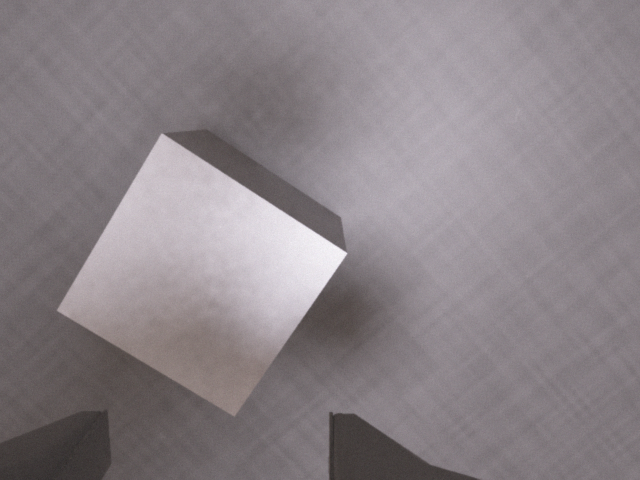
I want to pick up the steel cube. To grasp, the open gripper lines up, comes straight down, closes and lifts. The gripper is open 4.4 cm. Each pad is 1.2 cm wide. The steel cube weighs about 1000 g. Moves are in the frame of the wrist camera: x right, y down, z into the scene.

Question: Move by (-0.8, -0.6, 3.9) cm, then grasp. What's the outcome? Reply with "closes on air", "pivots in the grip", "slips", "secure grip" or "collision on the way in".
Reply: slips

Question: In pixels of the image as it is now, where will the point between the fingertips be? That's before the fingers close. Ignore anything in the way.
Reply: (213, 365)

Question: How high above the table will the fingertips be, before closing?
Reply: 3.8 cm

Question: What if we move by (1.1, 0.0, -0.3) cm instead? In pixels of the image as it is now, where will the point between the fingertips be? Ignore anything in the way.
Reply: (271, 442)

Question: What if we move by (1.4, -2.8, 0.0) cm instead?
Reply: (290, 298)
